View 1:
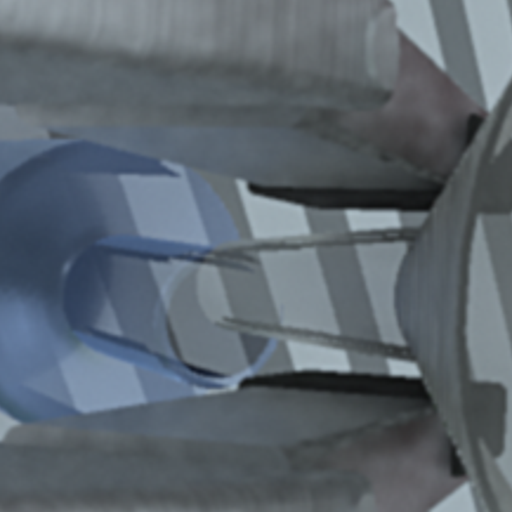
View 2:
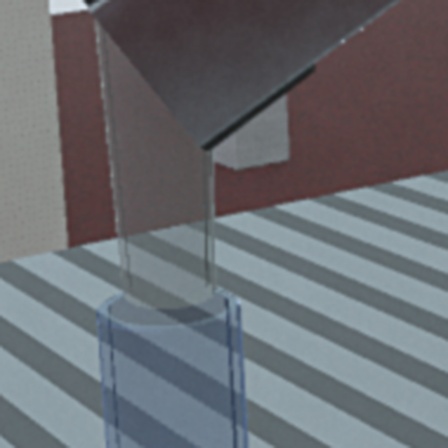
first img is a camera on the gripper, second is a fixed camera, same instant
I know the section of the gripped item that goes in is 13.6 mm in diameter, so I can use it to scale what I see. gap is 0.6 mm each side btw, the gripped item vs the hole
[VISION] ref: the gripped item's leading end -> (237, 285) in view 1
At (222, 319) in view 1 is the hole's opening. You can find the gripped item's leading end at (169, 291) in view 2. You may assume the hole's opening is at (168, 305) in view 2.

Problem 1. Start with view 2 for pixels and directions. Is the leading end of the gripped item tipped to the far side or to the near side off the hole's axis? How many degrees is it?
4° to the far side

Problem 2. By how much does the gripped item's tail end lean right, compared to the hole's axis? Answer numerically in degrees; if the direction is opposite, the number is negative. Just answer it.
0

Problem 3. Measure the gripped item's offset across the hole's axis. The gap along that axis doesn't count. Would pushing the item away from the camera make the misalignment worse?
No

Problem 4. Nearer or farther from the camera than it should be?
nearer

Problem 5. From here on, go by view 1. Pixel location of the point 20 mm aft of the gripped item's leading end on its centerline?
(330, 290)

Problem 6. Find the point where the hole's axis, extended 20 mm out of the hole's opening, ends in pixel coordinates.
(309, 340)

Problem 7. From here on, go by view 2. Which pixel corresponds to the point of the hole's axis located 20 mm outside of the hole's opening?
(157, 145)

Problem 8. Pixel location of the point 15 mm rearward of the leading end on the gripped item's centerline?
(162, 171)

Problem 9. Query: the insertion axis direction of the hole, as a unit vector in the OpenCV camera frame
[0.07, 0.98, 0.18]

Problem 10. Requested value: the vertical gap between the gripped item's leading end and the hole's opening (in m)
0.003

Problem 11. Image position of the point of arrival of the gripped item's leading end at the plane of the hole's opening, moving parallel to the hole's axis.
(171, 317)

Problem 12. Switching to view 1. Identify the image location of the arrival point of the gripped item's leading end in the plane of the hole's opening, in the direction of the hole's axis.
(224, 283)
